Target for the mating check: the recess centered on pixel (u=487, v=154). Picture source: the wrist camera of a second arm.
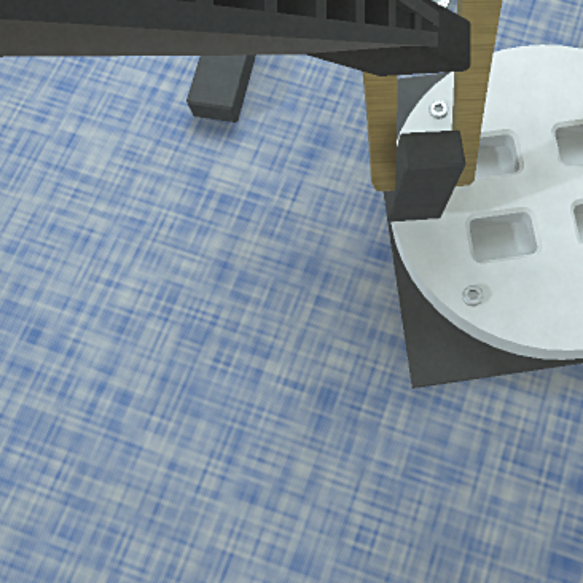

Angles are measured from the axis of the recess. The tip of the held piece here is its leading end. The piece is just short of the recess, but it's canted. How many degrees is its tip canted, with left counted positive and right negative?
+8°
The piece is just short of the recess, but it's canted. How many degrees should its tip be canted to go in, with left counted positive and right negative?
-8°
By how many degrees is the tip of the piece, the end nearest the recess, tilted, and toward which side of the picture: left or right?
8° to the left
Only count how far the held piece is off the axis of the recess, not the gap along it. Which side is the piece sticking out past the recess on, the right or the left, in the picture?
left
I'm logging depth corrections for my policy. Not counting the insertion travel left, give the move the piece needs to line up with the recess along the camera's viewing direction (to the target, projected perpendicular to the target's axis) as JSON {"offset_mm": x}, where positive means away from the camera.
{"offset_mm": 26}
